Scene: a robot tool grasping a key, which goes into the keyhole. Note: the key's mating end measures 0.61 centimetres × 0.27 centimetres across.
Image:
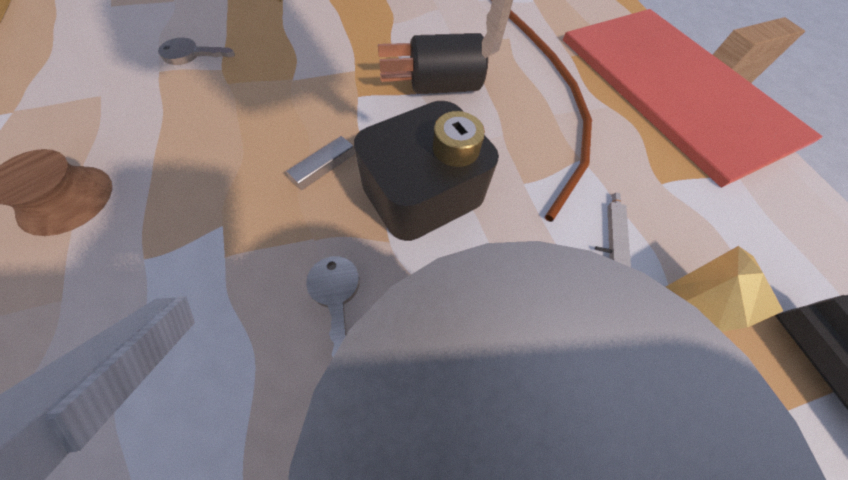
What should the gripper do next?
Tilt the key's tail end 5.1° away from the viewer, pivoting on its leading end. Turn it 2.9° anticlockwise, as seen from its tail end. Move the key 4 mm to the left and 3 mm toward the viewer. Then guide it straight in.
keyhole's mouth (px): (459,128)
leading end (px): (487,54)
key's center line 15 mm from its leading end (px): (500,3)
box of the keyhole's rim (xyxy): [451, 121, 468, 135]
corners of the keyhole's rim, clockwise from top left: (451,124), (458,121), (468,132), (461,135)
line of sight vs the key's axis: 52.9°
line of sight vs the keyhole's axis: 47.0°
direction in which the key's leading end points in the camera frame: [-0.04, 0.38, 0.93]
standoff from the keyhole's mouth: 28 mm
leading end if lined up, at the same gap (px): (472,58)
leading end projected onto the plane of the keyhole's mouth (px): (471,125)
